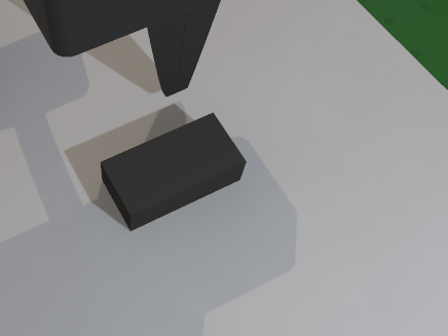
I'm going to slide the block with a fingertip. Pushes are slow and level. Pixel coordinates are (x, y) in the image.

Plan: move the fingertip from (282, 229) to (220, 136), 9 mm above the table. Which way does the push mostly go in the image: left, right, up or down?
up

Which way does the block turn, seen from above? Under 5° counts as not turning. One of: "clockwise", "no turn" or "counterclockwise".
counterclockwise
